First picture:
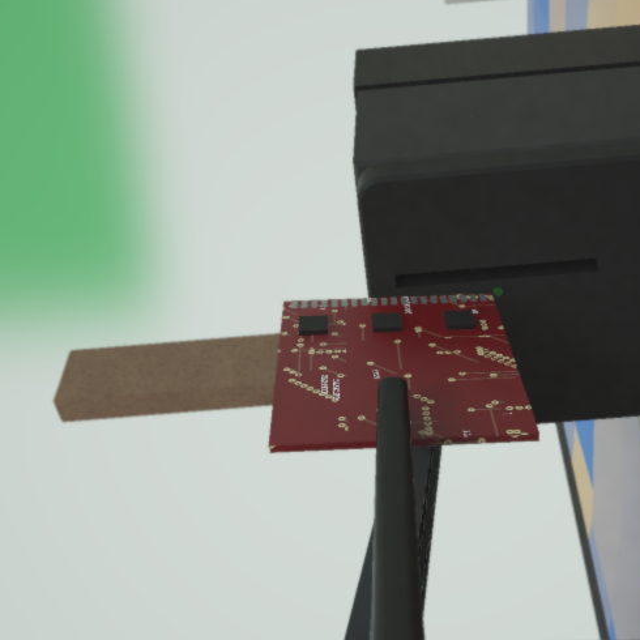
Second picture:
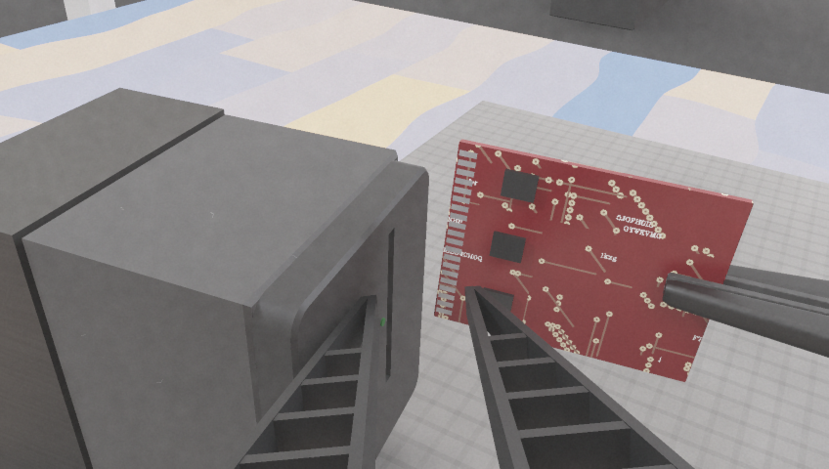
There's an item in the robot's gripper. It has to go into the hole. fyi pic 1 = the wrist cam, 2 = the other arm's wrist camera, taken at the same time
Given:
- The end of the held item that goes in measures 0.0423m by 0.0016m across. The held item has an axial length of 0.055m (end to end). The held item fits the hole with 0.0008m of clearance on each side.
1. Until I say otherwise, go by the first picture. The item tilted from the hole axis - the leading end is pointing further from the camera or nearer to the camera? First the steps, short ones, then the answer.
If it were straight, the item would be seen about 29° from end-on
It's seen about 24° from end-on
Its rear end leans 29 - 24 = 5° nearer to the camera, so its leading end points further from the camera
Final answer: Further
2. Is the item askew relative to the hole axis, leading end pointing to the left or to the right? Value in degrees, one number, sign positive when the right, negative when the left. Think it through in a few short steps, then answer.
Leading end at (388, 300)
30 mm back along its center line: (396, 368)
If it were straight, that would be at (389, 380)
The difference has a component of 8.8 px to the right
At about 5.6 px/mm, that's 8.8 / 5.6 = 1.6 mm
Its rear end leans asin(1.6 / 30) = 3° that way, so its leading end points to the left
Final answer: -3
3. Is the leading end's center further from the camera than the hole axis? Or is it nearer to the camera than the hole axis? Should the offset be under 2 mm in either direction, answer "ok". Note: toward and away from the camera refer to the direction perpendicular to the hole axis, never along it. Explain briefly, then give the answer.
The first picture: leading end at (388, 300), hole at (497, 273)
The second picture: leading end at (446, 233), hole at (389, 310)
Let g be the gap along the axis, d the offset away from the first picture's camera, and s the offset to the right in the first picture
s ≈ -23.3 mm
In the first picture it looks 0.7 mm out along the axis: 0.47 g + 0.88 d + 0.1 s = 0.7
In the second picture it looks 7.0 mm out along the axis: 0.95 g - 0.22 d + 0.2 s = 7.0
Solving: g = 11.6 mm, d = -2.8 mm
Final answer: Nearer
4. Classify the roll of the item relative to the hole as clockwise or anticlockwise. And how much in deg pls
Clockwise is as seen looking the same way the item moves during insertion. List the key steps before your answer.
Across its leading end, its midline runs from (284, 304) to (490, 296)
Matched to the hole, that would run from (285, 311) to (489, 289)
So it's rolled about 4° clockwise
Final answer: Clockwise, 4 deg
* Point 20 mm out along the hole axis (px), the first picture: (507, 319)
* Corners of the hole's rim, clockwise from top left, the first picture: (394, 275), (600, 257), (600, 271), (396, 288)
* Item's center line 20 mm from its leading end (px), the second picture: (539, 255)
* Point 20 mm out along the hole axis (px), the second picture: (471, 333)
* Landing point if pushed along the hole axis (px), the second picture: (395, 220)
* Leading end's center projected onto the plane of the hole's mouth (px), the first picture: (387, 274)
